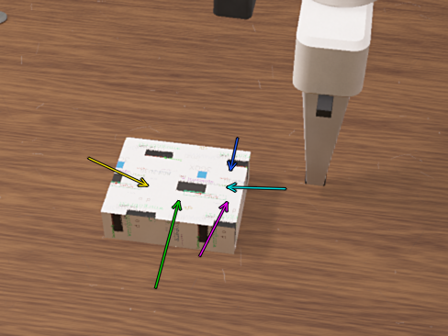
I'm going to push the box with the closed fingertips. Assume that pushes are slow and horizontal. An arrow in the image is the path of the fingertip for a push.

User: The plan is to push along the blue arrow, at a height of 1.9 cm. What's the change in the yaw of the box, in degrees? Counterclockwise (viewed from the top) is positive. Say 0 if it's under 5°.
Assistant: -15
